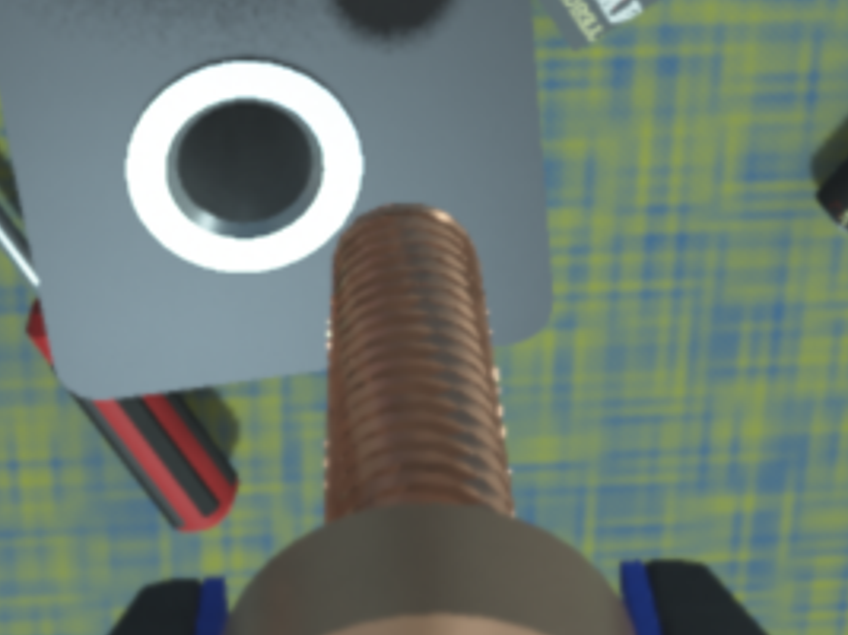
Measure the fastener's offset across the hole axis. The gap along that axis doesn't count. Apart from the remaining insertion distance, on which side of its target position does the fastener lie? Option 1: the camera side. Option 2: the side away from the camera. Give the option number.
1
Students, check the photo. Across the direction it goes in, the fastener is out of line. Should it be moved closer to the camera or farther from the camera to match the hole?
Farther
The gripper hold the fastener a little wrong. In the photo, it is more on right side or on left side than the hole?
Right side
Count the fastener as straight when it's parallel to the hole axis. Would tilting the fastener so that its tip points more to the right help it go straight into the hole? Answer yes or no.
no
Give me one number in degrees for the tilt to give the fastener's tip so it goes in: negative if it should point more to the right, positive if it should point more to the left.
+4.6°
